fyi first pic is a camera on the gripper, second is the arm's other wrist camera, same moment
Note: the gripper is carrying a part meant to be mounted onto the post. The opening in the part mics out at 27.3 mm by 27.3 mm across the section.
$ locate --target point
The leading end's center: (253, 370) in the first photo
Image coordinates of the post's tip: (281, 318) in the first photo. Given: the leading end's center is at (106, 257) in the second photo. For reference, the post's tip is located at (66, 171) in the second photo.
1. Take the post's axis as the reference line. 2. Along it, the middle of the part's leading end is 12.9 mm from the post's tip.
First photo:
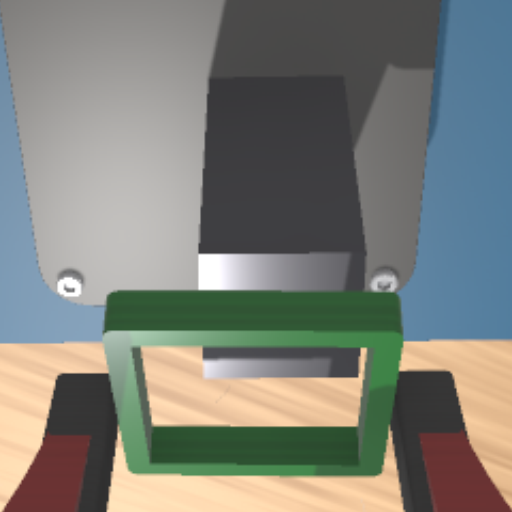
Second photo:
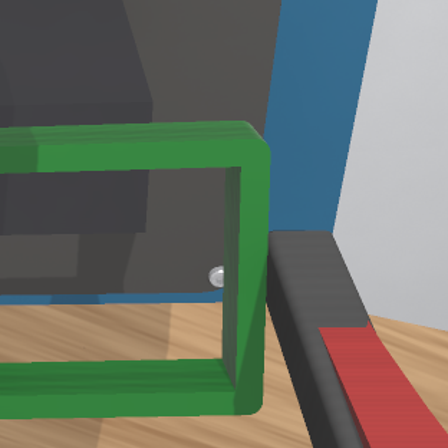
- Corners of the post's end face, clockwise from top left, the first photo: (198, 254), (366, 252), (358, 377), (203, 378)
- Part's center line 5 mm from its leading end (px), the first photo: (253, 404)
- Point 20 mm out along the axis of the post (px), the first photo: (284, 423)
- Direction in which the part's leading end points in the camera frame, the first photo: [0.04, -0.81, 0.59]
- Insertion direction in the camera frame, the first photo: [0.03, -0.63, 0.78]
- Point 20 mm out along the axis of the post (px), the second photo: (80, 291)
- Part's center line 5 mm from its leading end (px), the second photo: (112, 281)
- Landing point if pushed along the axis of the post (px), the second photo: (94, 185)
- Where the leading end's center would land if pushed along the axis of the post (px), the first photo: (253, 305)
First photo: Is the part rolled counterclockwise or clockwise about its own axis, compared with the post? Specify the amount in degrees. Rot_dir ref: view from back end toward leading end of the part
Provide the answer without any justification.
0°
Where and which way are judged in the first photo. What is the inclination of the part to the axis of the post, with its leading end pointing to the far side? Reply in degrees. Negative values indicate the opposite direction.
-15
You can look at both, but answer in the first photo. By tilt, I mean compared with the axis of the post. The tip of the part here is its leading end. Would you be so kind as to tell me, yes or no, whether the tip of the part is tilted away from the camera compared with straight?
No
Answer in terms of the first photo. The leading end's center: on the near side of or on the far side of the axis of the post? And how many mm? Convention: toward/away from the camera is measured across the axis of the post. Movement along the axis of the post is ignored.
Near side, 2.4 mm
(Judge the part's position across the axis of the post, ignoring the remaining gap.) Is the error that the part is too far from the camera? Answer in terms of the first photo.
No
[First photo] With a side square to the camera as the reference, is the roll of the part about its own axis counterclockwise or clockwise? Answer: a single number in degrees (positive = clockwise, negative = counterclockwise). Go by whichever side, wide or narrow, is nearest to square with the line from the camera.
-1
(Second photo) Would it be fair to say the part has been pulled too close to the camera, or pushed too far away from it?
pushed
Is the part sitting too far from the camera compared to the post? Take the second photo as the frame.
Yes
